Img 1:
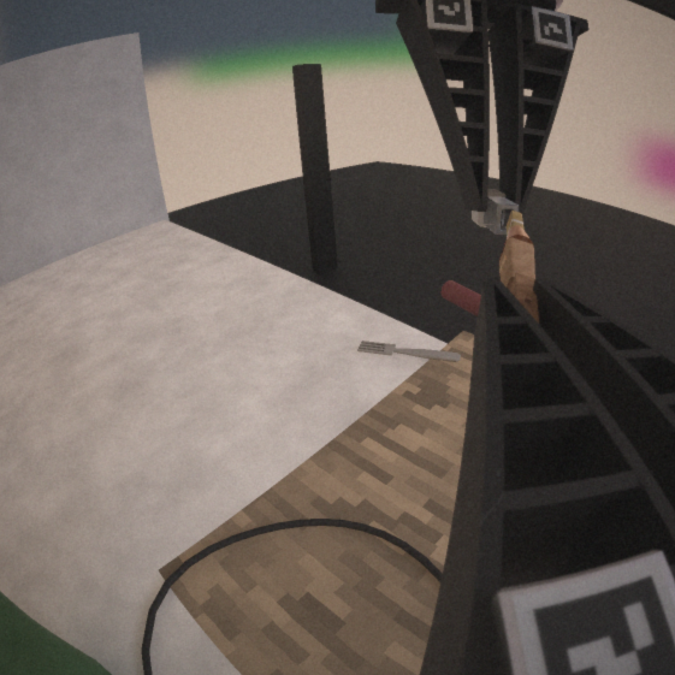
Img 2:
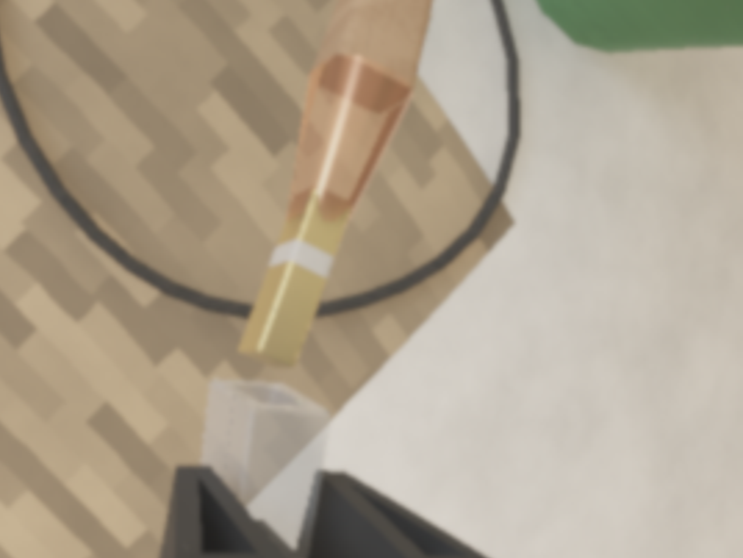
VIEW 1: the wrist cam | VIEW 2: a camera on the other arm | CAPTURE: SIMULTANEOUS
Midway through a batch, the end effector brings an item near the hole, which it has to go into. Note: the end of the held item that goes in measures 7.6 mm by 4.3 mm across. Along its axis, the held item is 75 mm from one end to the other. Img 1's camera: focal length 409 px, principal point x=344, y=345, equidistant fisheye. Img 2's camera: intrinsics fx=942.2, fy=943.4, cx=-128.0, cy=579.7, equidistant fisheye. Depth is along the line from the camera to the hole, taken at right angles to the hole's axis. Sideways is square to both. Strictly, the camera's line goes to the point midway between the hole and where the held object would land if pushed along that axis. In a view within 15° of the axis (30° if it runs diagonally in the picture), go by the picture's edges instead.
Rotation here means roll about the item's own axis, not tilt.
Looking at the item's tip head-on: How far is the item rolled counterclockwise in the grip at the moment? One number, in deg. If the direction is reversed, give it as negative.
8
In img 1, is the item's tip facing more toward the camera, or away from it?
Away
